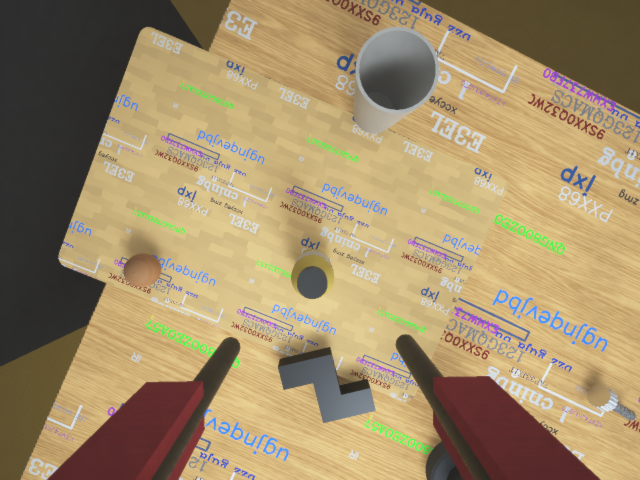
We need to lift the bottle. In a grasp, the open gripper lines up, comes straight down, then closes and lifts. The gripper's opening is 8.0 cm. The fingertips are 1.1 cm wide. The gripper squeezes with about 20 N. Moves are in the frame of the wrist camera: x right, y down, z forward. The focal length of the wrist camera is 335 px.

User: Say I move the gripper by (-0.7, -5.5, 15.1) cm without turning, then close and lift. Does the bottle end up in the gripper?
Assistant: No

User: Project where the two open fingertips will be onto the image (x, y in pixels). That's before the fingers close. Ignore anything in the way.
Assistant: (270, 240) and (353, 238)

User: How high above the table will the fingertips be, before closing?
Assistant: 7.8 cm

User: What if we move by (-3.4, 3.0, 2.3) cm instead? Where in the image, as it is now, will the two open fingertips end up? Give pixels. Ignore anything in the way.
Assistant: (191, 384) and (328, 382)

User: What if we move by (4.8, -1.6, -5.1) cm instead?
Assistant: (340, 348) and (558, 344)

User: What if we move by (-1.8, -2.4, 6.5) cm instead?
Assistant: (236, 283) and (349, 281)
